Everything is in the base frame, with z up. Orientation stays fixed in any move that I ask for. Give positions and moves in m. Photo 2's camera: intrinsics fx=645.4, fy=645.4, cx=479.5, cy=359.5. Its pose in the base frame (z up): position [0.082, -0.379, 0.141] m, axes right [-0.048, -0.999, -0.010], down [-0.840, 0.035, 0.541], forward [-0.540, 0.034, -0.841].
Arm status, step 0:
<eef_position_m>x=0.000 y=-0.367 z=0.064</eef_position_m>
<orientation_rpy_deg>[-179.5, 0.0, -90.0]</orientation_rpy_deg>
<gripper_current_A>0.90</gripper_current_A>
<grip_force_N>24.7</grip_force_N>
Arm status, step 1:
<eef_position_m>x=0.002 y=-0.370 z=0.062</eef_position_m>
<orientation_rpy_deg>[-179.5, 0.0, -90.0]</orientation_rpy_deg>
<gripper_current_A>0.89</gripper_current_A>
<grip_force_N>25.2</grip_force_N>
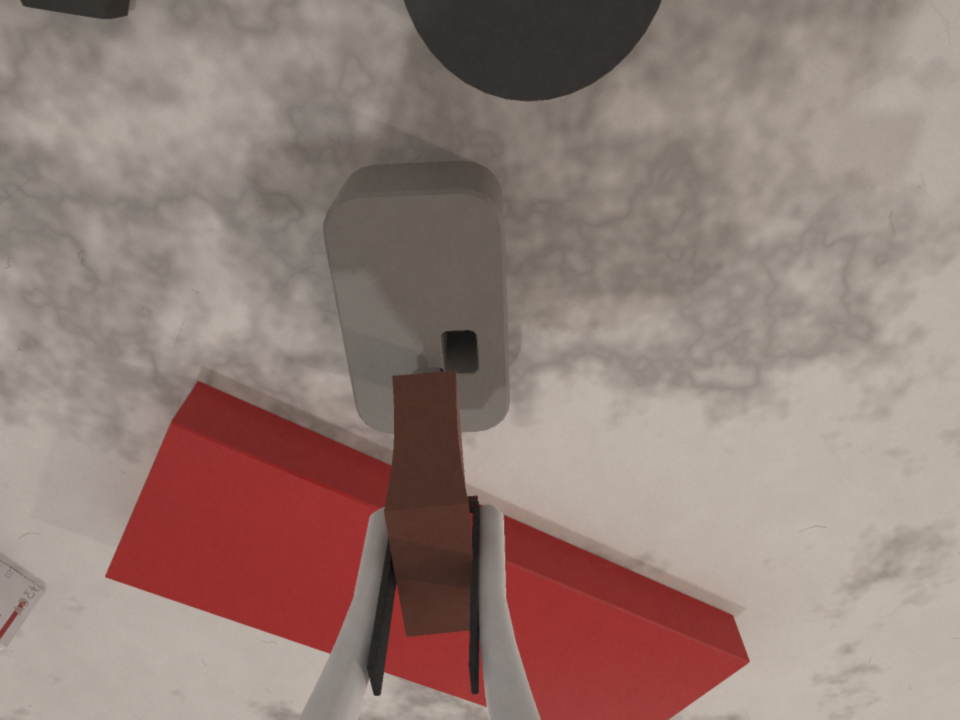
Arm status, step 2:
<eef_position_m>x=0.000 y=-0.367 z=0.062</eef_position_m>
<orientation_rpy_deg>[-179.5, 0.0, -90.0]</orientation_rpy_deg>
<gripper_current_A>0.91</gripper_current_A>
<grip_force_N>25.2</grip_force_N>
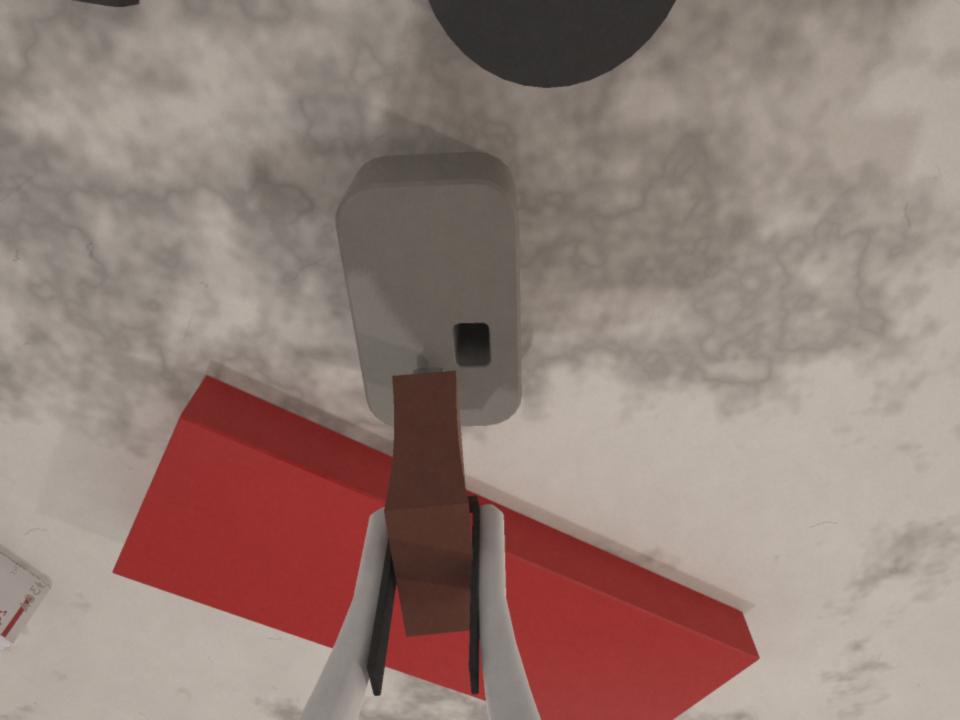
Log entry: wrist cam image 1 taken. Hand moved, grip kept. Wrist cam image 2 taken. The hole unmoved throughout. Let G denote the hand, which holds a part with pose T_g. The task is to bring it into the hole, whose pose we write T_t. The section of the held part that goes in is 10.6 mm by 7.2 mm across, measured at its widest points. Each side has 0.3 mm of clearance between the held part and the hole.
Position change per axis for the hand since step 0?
x=0.000 y=0.000 z=-0.002
